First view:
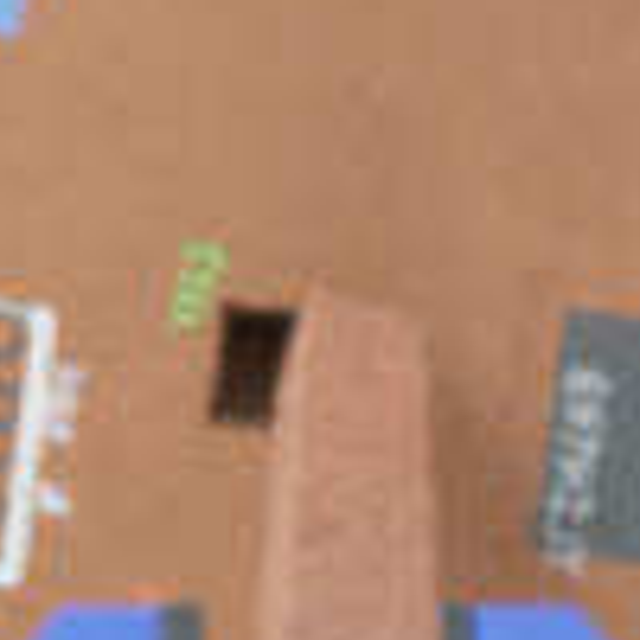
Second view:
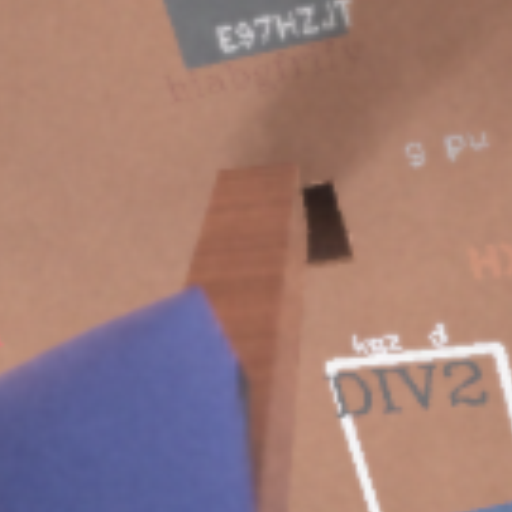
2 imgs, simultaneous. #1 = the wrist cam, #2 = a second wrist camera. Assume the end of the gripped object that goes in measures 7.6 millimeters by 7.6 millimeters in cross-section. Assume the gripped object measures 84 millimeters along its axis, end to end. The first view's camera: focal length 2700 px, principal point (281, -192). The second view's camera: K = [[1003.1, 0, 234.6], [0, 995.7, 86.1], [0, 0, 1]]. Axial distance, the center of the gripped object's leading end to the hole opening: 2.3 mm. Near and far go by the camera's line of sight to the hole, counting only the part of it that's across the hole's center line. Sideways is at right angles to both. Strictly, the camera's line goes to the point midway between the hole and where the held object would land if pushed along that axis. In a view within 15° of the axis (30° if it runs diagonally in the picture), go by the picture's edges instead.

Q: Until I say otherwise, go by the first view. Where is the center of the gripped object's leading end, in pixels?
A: (350, 355)

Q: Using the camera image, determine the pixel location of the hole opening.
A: (277, 372)

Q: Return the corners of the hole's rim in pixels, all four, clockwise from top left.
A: (224, 303), (347, 318), (330, 441), (208, 425)

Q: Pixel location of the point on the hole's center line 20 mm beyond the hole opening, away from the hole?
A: (284, 451)

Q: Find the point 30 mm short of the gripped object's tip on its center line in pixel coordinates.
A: (346, 565)

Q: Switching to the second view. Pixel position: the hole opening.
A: (302, 227)

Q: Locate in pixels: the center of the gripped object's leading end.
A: (263, 201)

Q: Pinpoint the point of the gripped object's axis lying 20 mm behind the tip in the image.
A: (244, 308)

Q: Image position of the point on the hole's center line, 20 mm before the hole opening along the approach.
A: (252, 337)

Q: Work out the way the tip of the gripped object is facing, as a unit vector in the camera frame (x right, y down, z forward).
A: [0.10, -0.31, 0.94]

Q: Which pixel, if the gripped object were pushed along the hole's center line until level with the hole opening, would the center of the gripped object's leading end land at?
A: (269, 191)

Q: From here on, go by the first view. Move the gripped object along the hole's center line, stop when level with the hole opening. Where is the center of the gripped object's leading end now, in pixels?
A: (348, 348)

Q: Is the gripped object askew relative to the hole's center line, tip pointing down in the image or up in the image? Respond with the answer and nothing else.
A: Up

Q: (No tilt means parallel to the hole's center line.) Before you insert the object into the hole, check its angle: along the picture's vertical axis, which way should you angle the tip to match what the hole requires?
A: Down

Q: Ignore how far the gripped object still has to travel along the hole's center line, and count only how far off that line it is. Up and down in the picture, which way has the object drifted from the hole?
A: Up

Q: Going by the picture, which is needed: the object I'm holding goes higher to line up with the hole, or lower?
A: lower

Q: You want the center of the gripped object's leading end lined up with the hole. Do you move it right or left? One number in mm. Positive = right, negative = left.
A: -5

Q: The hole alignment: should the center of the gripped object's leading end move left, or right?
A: Left

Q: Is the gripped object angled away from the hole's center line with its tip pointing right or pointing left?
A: Right

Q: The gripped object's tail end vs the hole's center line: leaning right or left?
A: Left

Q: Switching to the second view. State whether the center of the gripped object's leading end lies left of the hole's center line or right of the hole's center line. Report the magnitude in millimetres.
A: Left, 5 mm

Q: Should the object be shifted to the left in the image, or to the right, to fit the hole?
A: It should be shifted to the right.
